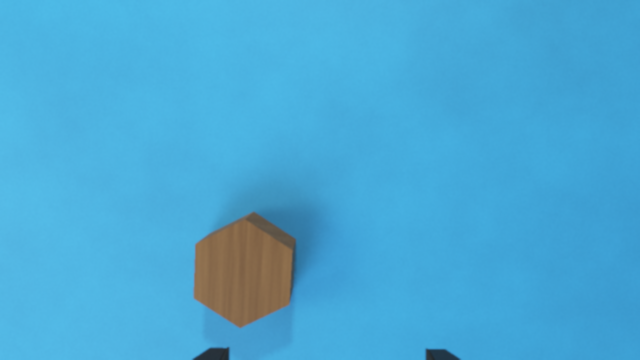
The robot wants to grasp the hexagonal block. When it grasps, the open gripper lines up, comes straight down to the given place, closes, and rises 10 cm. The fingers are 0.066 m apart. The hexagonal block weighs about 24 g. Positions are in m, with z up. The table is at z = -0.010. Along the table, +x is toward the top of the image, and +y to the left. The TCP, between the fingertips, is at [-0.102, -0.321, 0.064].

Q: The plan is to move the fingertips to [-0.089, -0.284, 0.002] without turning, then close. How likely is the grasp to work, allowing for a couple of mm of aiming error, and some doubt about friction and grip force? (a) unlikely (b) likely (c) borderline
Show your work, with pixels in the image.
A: Open fingertips: [184, 261] and [317, 261]
Their height above the table: 0.012 m
Way in: clear.
The fingers overlap it by 0.010 m from their tips.
Width at the pads: 0.045 m
Once gripped, the pads press on it head-on.
Weight: about 24 g
Center of mass: [247, 267], 0.003 m horizontally from the middle of where it's gripped
The pads can hold that.
Answer: b

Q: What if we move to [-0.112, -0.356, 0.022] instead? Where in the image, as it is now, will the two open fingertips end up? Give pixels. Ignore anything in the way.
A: [332, 325] and [480, 326]

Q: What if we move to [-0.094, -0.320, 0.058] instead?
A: [229, 323] and [416, 324]

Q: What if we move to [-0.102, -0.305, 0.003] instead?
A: [228, 288] and [362, 288]

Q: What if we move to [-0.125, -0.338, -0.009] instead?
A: [296, 323] and [421, 324]
